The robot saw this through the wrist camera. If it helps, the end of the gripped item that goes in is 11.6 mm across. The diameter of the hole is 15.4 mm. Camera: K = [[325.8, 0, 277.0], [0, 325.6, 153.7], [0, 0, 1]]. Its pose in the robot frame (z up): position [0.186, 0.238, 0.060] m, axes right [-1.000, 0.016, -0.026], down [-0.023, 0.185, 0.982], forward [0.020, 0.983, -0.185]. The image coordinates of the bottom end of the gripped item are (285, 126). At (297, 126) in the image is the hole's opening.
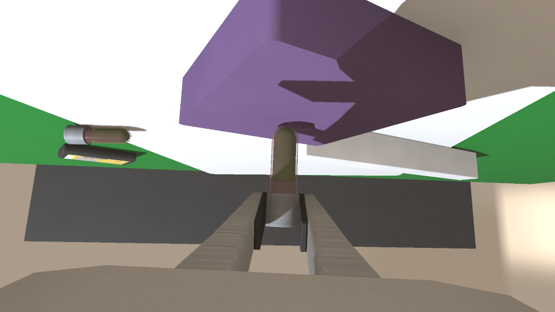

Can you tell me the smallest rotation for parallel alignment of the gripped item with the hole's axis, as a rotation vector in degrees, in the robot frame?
[0, -1, 0]
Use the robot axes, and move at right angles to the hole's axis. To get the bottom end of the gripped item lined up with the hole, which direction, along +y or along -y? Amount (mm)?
1.7 mm +y
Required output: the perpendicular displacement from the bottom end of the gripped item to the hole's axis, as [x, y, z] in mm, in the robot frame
[-5.5, 1.7, 0.0]
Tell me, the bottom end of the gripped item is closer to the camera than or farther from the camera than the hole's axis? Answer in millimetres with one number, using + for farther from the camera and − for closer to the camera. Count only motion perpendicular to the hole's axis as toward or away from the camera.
-1.8
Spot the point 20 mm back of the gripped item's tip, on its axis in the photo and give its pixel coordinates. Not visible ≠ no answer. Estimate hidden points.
(283, 170)
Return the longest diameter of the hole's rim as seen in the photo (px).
34
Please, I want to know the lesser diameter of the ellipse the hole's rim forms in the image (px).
9
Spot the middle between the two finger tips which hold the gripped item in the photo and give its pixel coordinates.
(282, 204)
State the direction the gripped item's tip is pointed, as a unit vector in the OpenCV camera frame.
[0.04, -0.98, 0.18]
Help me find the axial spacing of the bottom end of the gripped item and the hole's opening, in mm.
0.2
